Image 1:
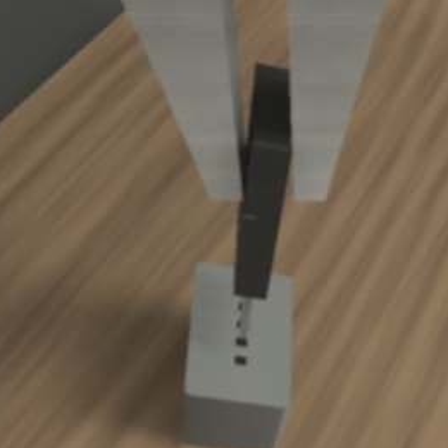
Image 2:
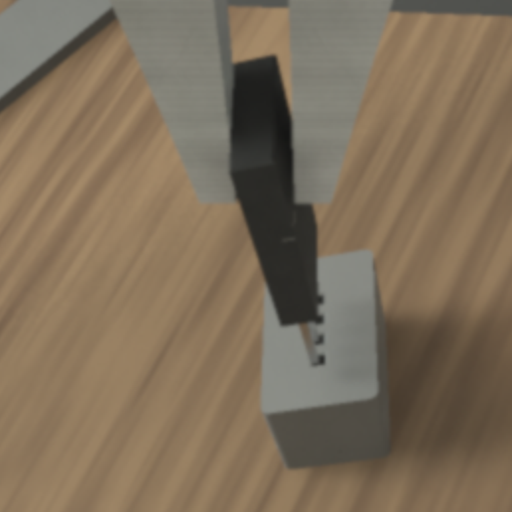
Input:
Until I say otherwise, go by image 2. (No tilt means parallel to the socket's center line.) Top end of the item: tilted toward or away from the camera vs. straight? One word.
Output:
toward
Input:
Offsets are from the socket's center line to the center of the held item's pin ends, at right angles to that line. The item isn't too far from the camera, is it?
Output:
No, it isn't.
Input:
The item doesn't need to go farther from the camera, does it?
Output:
Yes, it does.
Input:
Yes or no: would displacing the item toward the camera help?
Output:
No
